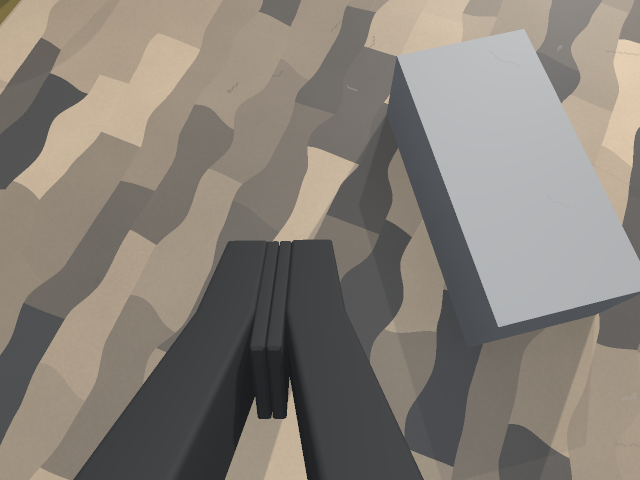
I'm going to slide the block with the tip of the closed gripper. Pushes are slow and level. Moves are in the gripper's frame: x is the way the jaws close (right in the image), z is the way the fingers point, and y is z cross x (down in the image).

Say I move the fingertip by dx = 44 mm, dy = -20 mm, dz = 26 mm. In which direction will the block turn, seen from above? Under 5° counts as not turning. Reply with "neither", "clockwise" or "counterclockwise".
clockwise

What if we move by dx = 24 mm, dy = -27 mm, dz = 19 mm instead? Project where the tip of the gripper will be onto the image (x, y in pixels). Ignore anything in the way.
[383, 126]
